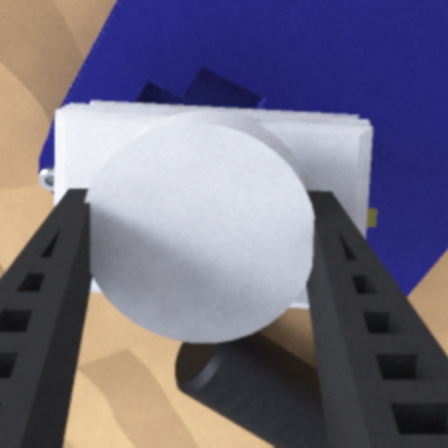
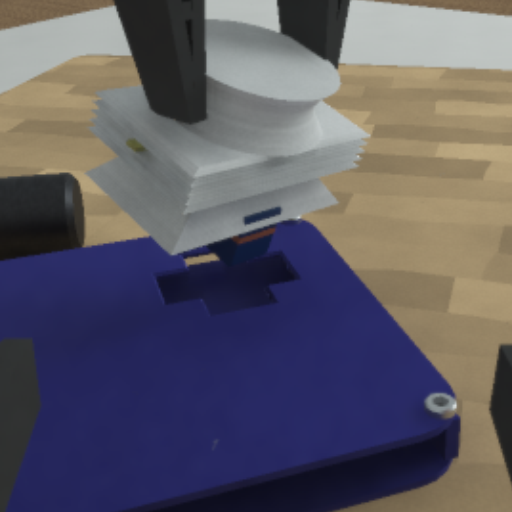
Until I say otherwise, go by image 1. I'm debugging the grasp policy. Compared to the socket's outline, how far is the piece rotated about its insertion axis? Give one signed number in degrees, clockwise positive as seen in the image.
-28°

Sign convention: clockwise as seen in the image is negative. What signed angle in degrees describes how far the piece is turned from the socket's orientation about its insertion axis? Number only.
28

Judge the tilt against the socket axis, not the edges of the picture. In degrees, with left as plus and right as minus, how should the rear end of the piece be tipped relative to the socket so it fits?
-7°

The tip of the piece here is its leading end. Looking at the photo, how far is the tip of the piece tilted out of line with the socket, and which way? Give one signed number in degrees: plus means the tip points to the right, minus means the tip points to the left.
7°

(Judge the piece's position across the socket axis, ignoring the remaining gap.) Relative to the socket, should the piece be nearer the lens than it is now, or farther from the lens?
Farther

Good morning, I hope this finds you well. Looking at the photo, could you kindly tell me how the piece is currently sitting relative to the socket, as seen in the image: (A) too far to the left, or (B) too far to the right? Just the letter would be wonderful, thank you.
B

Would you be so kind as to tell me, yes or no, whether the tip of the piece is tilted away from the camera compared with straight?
Yes

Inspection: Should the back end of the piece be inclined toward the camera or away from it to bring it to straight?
The back end should be inclined 20° away from the camera.
